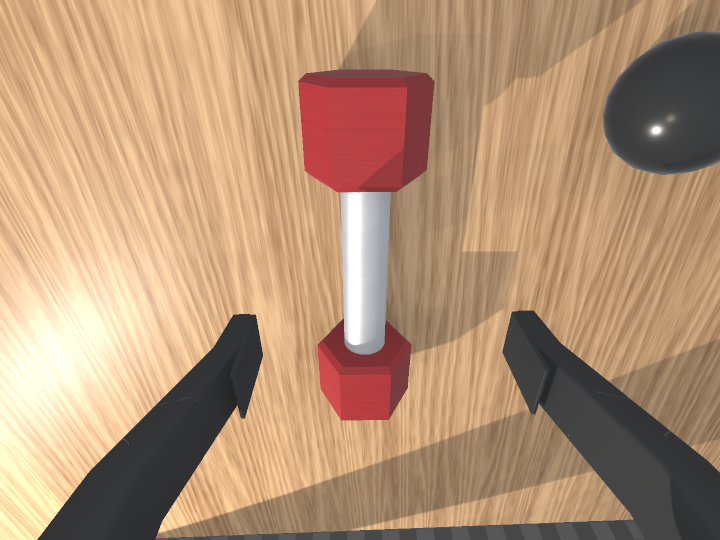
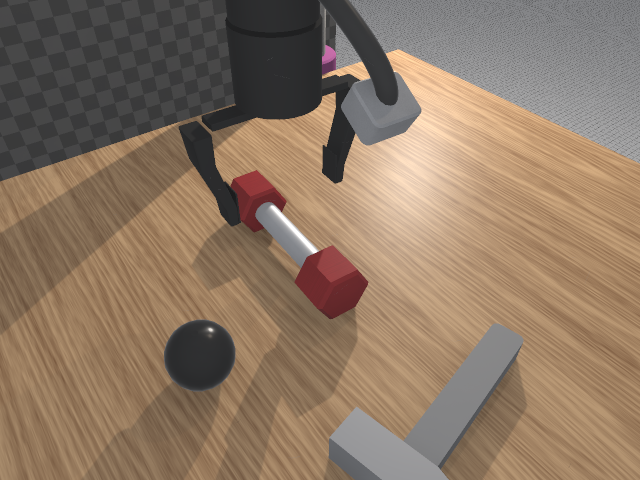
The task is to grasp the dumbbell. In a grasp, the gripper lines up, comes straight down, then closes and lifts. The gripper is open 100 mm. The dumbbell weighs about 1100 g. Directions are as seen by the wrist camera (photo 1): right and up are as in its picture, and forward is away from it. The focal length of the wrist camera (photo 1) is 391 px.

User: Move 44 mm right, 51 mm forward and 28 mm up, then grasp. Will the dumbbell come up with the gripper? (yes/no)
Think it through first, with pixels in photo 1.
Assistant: Open fingertips: (366, 267) and (553, 265)
Their height above the table: 24 mm
Way in: a finger hits the dumbbell at (365, 261).
Answer: no
